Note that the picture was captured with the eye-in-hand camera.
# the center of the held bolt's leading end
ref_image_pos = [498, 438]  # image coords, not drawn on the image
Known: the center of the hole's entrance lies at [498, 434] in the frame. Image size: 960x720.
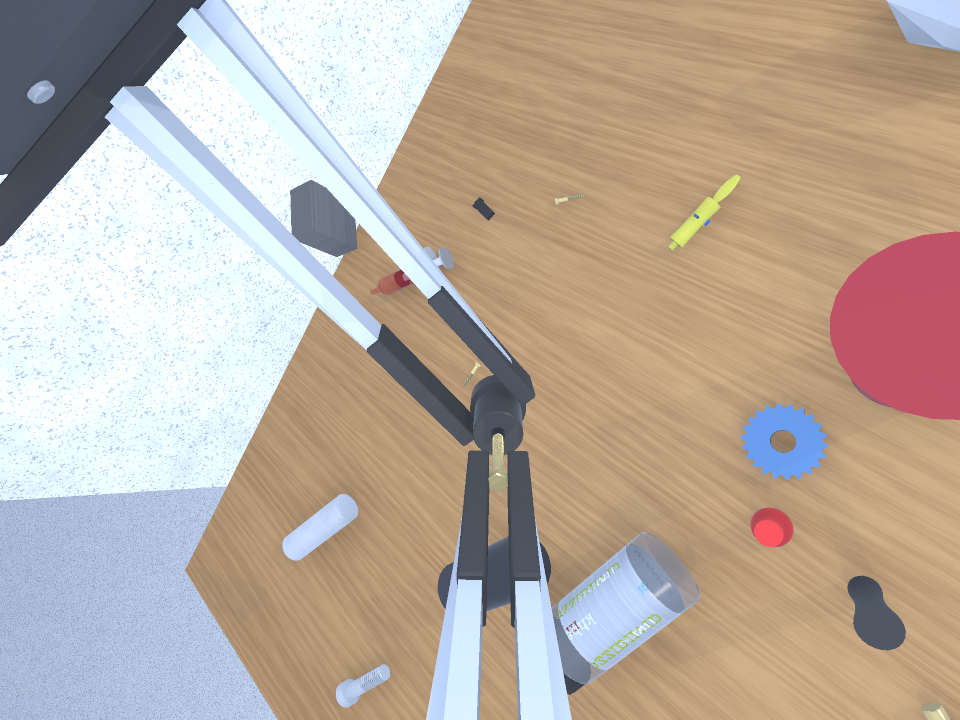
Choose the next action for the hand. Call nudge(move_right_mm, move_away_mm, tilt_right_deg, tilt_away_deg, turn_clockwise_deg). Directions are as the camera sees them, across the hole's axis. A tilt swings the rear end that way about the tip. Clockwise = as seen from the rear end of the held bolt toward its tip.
nudge(0.0, 0.0, 0, 0, 0)
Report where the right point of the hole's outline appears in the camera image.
[506, 434]
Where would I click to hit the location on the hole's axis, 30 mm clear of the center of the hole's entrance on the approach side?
[497, 499]
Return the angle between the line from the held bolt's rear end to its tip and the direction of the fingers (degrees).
0
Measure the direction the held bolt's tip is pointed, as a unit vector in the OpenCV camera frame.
[0.05, -0.35, 0.94]
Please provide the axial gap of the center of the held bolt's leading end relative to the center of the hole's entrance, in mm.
2.1
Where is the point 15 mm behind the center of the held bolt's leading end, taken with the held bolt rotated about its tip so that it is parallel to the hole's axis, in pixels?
[498, 468]
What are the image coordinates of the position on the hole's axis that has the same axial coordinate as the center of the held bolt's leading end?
[498, 438]
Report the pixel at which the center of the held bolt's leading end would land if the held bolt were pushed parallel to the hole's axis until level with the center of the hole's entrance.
[498, 434]
